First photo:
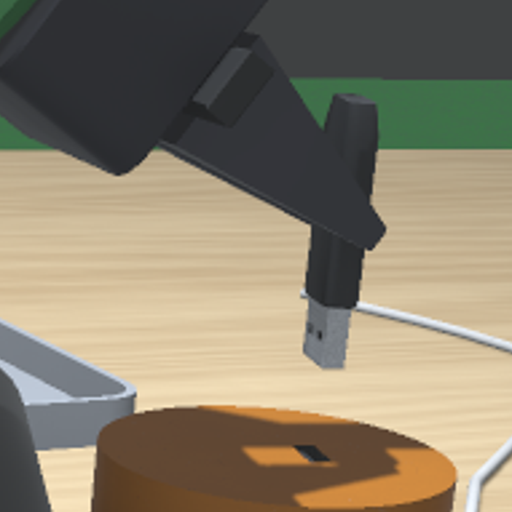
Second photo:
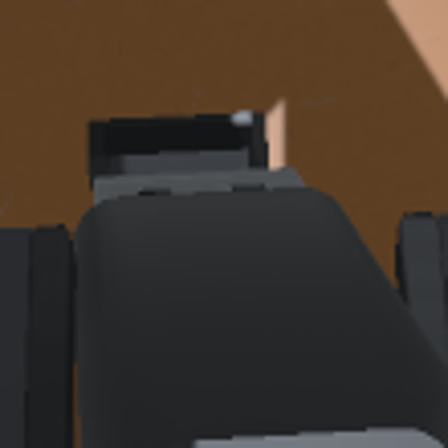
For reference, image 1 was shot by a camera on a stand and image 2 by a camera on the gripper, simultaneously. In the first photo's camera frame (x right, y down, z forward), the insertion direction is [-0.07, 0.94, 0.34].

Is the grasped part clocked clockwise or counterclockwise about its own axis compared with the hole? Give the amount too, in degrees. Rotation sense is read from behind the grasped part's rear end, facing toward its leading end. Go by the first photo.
0.0°

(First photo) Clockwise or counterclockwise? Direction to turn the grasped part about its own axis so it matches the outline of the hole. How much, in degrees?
0.0°

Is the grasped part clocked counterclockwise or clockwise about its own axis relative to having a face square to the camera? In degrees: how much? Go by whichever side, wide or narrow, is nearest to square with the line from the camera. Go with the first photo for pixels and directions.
20.0° counterclockwise

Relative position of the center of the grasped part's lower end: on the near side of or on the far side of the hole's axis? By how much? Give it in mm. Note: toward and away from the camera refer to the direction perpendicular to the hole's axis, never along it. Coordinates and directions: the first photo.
0 mm
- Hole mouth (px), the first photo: (312, 454)
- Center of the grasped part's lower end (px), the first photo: (322, 361)
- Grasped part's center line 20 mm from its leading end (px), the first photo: (335, 258)
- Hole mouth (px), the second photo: (178, 151)
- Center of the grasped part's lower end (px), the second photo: (196, 210)
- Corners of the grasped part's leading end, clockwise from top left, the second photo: (93, 176), (295, 166), (298, 244), (95, 255)
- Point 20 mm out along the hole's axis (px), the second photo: (198, 215)
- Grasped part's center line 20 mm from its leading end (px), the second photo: (224, 297)
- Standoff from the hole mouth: 18 mm
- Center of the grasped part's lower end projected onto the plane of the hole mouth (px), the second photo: (177, 152)
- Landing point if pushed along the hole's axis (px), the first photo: (311, 453)
